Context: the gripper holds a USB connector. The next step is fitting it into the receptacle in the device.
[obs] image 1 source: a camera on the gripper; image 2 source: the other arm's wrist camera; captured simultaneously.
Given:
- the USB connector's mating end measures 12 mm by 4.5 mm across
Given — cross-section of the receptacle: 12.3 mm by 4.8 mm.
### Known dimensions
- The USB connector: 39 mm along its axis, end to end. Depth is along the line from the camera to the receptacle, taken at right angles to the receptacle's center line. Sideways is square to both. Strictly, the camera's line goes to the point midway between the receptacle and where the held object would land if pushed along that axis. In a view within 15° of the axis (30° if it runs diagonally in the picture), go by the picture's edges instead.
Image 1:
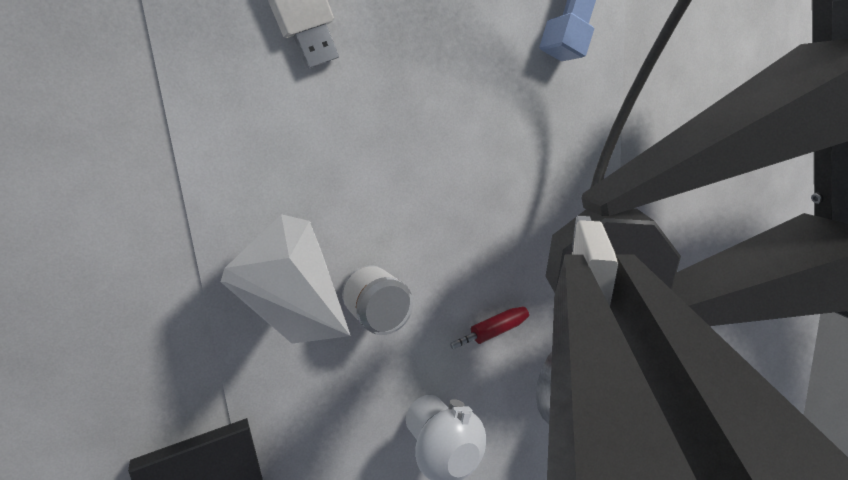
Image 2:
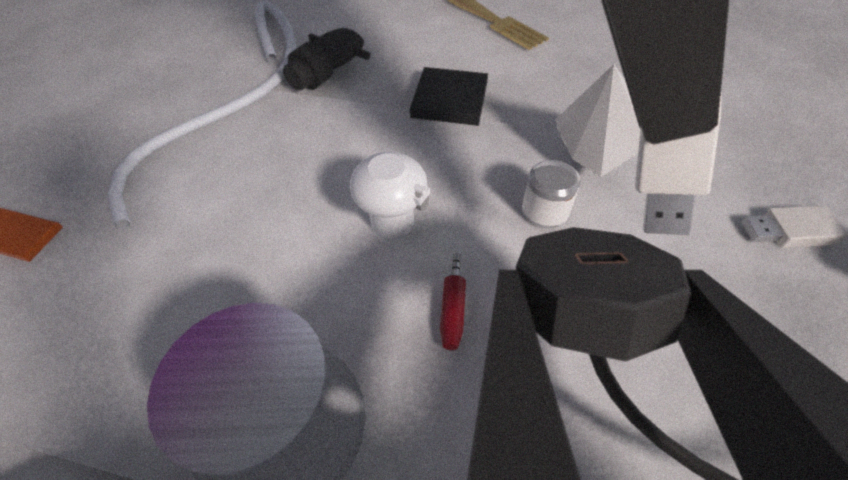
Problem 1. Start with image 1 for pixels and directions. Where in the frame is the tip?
(580, 232)
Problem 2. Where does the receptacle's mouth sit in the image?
(615, 275)
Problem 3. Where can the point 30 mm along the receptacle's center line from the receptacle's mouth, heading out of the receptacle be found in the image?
(653, 317)
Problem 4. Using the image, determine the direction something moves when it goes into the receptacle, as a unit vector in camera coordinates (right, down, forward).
[0.00, -0.36, 0.93]
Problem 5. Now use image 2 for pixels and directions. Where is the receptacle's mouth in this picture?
(601, 258)
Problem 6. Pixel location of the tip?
(665, 232)
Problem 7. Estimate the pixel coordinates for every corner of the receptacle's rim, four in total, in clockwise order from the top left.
(576, 254), (619, 253), (627, 261), (582, 262)
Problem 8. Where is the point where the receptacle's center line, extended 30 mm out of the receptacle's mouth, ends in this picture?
(620, 151)
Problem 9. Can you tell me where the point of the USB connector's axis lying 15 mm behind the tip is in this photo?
(671, 181)
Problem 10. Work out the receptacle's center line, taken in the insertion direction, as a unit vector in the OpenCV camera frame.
[0.01, 0.90, 0.43]
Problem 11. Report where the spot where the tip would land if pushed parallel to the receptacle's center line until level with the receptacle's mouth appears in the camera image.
(663, 241)
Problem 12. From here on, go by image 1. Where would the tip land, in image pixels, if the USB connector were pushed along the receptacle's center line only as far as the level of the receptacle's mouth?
(578, 229)
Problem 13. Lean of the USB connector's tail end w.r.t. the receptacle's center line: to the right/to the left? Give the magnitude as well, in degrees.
10° left
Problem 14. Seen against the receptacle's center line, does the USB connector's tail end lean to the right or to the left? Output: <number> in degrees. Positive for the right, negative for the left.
-10
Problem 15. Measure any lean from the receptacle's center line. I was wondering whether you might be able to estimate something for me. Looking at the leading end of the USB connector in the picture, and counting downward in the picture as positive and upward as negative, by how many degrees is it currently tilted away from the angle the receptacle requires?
-4°
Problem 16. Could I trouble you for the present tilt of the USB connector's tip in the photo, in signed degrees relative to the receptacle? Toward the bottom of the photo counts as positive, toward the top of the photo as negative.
-4°
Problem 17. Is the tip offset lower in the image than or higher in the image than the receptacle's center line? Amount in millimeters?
17.9 mm higher
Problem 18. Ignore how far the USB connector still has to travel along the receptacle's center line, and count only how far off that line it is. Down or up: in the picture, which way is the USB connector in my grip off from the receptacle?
up
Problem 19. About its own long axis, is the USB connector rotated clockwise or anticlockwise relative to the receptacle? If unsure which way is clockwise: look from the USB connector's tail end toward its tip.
Clockwise
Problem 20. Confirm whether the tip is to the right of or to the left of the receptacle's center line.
Left
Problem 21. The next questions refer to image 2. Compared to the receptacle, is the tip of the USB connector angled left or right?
Right.
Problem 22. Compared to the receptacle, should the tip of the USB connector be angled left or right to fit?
Left.
